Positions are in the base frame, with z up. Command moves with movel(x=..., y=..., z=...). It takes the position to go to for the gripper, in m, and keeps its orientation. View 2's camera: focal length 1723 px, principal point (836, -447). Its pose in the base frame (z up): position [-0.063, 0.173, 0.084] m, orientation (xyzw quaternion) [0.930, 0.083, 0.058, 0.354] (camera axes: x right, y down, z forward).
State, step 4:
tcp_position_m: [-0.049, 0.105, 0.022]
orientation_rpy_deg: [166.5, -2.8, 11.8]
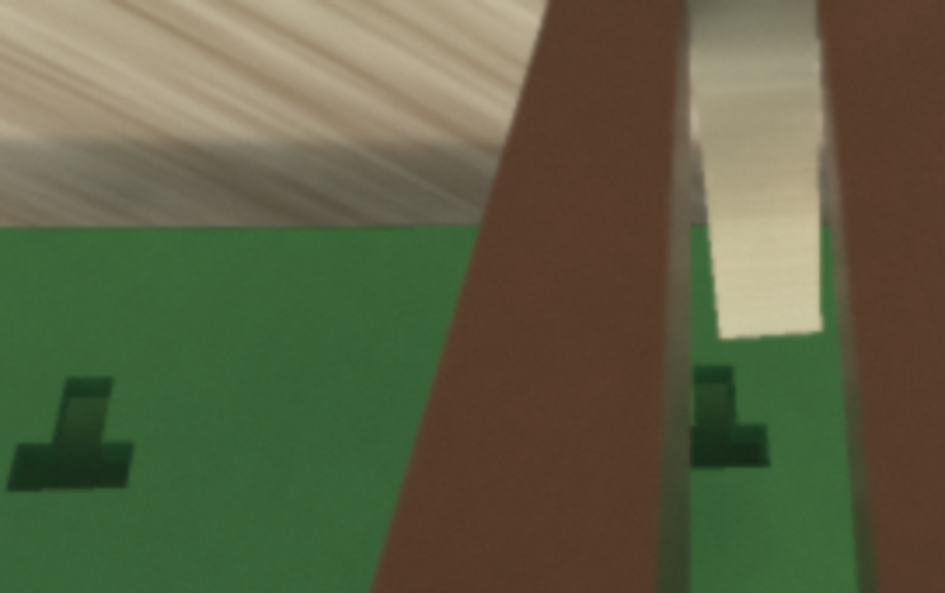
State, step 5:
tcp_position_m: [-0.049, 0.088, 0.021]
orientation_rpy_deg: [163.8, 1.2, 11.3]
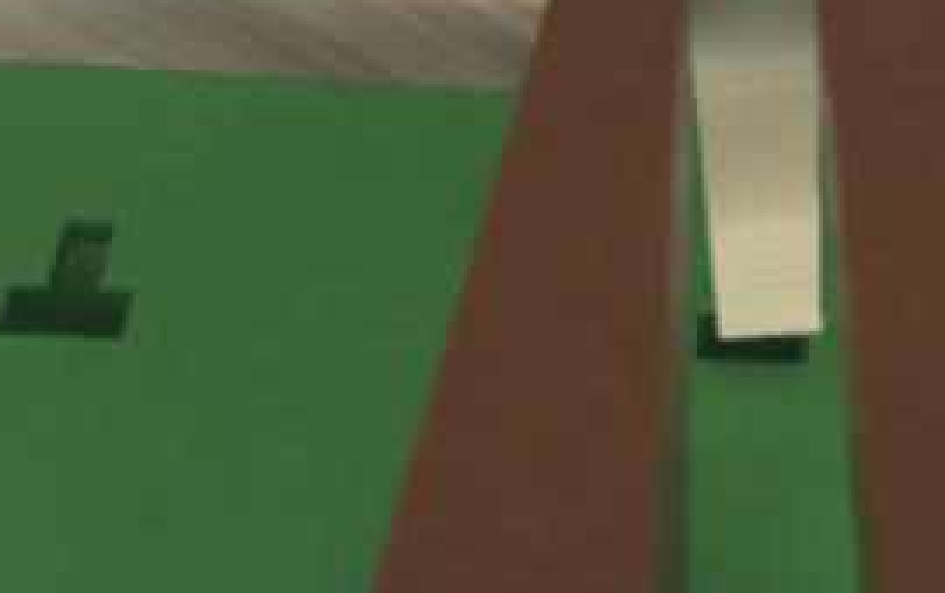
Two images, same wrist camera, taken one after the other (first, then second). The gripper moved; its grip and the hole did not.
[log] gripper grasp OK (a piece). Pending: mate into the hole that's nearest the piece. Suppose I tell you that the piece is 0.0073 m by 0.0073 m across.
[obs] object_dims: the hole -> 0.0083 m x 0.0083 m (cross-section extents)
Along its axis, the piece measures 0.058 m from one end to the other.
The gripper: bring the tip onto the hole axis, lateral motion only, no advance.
movel(x=-0.050, y=0.088, z=0.021)

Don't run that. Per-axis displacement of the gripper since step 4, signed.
[0.000, -0.017, -0.001]
